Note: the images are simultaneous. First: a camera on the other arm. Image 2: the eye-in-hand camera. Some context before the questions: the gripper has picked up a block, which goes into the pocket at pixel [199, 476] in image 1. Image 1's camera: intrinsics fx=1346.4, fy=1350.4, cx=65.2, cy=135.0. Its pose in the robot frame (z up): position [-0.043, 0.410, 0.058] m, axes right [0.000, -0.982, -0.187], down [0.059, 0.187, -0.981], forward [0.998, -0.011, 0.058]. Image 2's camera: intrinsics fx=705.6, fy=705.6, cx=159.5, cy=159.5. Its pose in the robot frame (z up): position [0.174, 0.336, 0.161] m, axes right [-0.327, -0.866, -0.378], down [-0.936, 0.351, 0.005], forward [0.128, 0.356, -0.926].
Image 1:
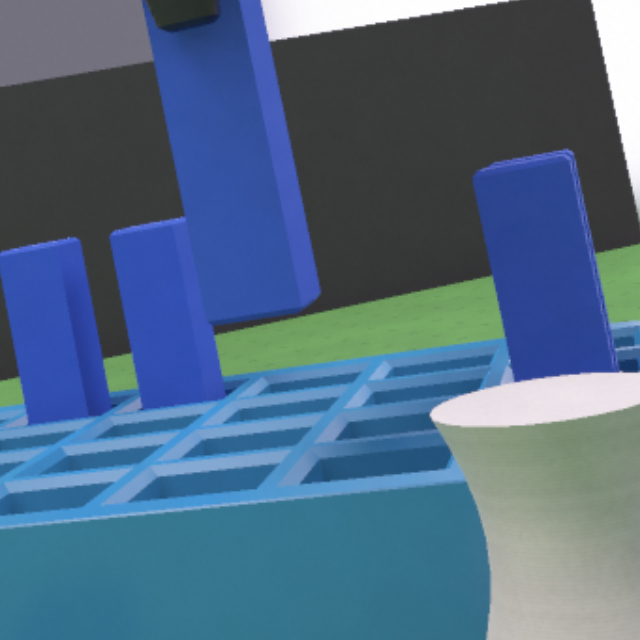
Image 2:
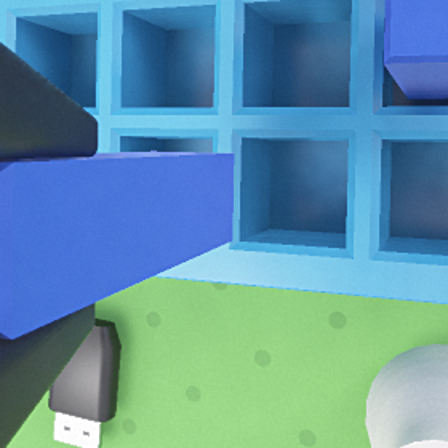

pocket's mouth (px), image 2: [161, 186]
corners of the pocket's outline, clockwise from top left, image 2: [116, 135], [210, 136], [208, 240], [114, 233]
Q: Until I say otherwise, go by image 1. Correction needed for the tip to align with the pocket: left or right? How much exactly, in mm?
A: 16.3 mm left
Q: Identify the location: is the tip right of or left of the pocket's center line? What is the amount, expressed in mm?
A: 16.3 mm right
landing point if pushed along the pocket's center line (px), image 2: [232, 189]
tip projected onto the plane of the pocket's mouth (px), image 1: [296, 465]
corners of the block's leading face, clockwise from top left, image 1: [214, 325], [235, 312], [315, 299], [298, 312]
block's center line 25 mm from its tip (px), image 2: [139, 205]
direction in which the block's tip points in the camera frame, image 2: [0.38, -0.02, 0.92]
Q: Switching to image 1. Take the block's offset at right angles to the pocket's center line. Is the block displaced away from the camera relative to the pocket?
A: No
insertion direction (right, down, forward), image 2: [0.38, -0.01, 0.93]
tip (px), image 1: [265, 312]
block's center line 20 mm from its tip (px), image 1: [241, 194]
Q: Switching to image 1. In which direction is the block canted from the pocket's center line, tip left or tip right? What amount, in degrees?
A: 0°
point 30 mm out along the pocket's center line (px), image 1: [165, 301]
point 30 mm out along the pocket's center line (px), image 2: [102, 192]
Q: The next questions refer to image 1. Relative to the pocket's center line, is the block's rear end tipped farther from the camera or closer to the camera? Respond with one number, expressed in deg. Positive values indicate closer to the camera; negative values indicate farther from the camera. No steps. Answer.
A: 1
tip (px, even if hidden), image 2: [193, 194]
